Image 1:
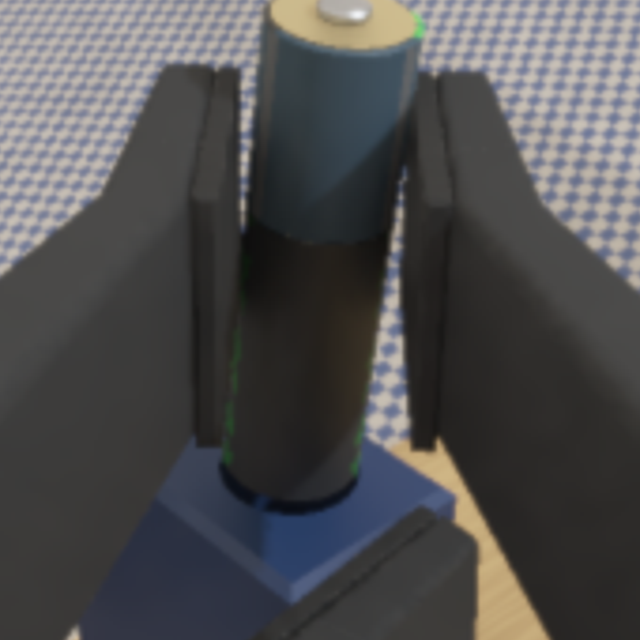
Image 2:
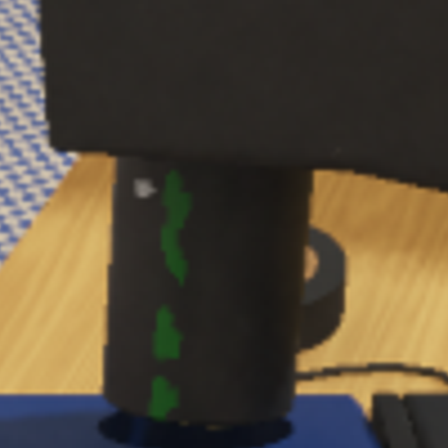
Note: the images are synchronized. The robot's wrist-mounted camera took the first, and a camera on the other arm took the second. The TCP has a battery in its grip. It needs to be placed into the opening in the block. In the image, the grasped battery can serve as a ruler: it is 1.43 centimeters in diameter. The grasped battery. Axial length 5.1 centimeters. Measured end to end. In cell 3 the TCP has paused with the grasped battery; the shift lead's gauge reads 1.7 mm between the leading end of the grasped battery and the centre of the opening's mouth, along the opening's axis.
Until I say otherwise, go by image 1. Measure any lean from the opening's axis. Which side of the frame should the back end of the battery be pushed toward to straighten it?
Left

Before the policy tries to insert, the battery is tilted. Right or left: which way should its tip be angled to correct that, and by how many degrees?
Right, 2 degrees

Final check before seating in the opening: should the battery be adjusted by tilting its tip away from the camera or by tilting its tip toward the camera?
It should be adjusted by tilting its tip 3° toward the camera.

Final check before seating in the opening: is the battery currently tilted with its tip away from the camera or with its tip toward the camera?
It is tilted with its tip 3° away from the camera.

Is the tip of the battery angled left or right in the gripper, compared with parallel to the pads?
left

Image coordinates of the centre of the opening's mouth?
(289, 468)

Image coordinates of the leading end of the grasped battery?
(290, 455)

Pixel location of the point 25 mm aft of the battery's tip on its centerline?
(315, 254)

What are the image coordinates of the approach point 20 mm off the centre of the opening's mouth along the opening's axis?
(299, 306)

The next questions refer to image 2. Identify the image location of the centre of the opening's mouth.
(195, 426)

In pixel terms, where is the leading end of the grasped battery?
(197, 403)

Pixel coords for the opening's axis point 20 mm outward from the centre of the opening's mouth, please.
(197, 155)

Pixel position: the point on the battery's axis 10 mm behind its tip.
(206, 270)

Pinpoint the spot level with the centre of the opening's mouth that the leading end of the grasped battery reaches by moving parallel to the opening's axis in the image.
(197, 426)

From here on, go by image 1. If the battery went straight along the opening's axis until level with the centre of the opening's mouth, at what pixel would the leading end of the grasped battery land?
(290, 469)

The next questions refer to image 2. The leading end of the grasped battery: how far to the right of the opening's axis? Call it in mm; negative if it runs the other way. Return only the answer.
+0.1
